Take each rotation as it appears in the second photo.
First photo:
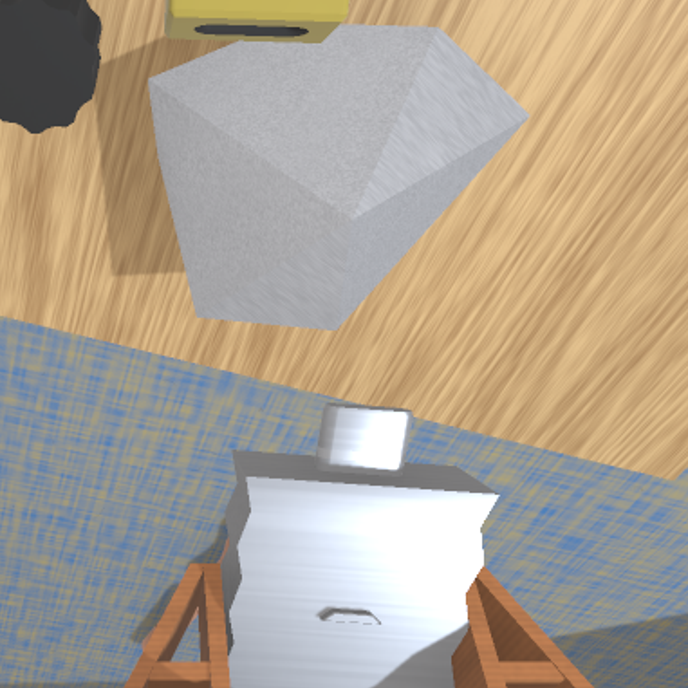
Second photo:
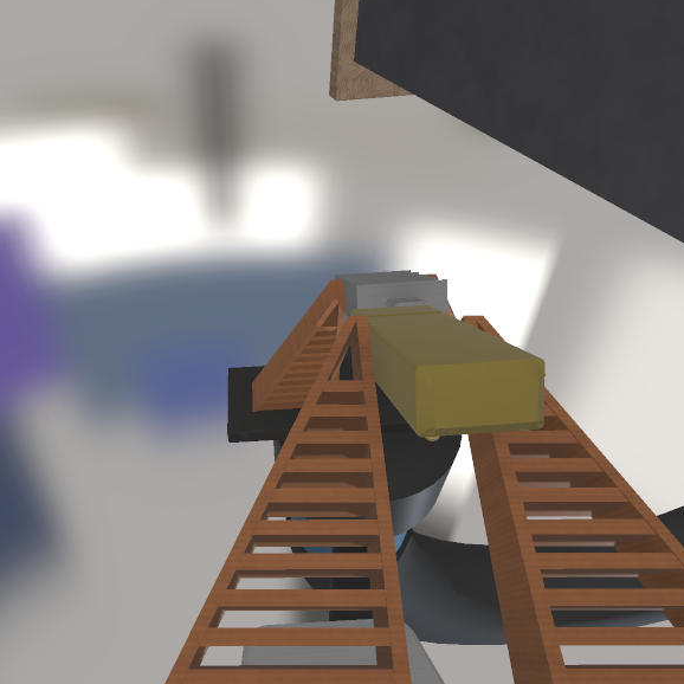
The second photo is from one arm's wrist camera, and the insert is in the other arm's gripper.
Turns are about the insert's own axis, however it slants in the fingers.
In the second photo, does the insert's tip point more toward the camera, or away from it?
toward
